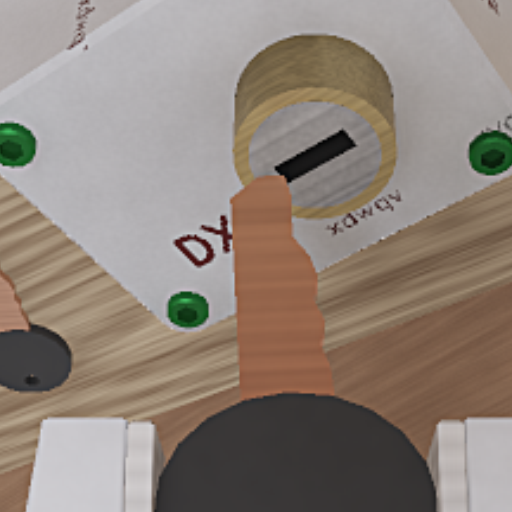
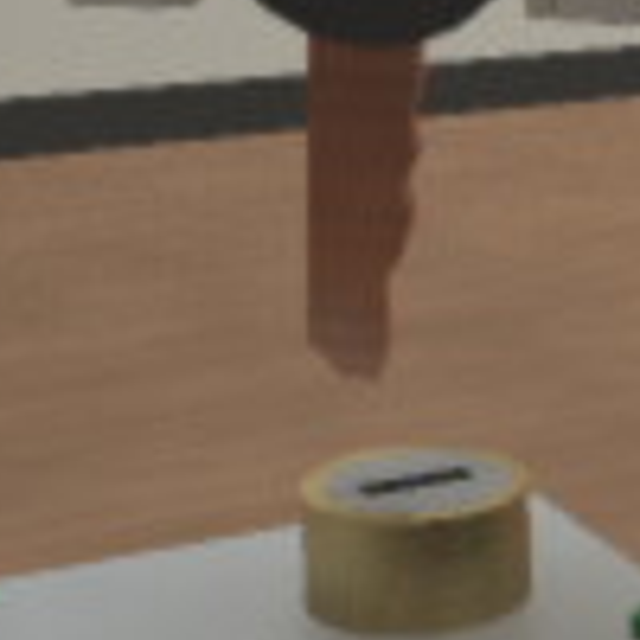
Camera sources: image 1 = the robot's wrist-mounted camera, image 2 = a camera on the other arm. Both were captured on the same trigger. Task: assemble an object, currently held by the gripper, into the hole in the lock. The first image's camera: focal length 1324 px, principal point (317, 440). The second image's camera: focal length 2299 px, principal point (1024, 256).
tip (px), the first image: (271, 183)
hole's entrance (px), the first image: (314, 156)
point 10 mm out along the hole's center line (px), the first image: (315, 216)
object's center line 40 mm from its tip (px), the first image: (296, 510)
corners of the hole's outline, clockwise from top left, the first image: (273, 167), (343, 128), (357, 145), (287, 183)
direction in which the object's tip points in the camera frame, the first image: [-0.07, -0.83, 0.55]
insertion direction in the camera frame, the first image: [-0.01, -0.77, 0.63]
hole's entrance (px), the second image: (415, 482)
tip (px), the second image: (364, 373)
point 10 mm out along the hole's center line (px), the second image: (412, 365)
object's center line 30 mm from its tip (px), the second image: (367, 21)
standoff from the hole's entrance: 8 mm
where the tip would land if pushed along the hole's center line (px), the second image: (367, 468)
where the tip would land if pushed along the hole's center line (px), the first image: (272, 134)
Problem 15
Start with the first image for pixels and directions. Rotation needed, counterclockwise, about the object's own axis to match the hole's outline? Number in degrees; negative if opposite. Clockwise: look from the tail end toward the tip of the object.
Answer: +35
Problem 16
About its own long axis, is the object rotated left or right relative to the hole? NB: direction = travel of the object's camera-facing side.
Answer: right
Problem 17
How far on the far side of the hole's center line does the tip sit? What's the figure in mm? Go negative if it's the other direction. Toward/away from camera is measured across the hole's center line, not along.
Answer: -3
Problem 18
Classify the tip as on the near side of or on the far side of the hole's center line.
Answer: near side
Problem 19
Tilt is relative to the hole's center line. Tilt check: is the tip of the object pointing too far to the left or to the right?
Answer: left
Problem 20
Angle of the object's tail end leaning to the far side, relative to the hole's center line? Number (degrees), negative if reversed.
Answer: +6
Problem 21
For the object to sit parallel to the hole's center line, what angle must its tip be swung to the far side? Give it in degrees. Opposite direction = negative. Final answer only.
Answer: +6
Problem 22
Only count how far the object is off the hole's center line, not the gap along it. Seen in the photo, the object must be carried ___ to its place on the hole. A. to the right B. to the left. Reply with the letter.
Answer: A
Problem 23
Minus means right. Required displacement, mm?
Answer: -5 mm
